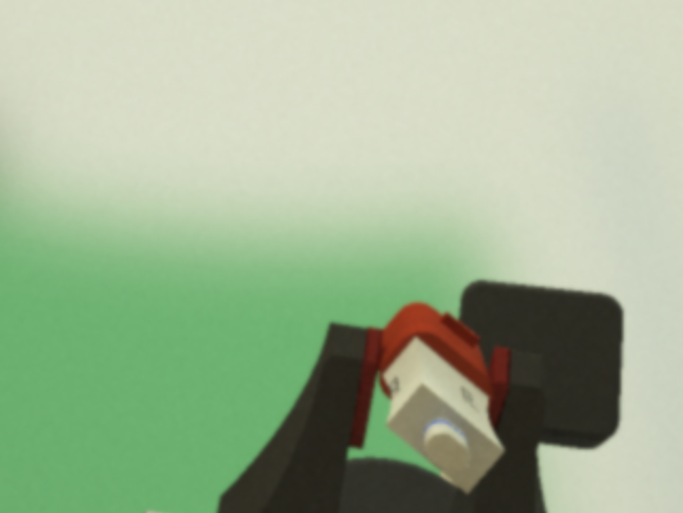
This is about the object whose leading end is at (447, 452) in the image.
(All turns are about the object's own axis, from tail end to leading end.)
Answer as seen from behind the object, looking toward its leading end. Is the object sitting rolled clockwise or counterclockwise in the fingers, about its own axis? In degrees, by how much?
Counterclockwise, 32 degrees
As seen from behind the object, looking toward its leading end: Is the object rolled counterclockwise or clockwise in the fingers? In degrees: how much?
Counterclockwise, 32 degrees
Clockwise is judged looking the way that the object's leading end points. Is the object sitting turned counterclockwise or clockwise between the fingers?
Counterclockwise
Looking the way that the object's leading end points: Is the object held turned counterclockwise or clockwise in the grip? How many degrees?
Counterclockwise, 32 degrees
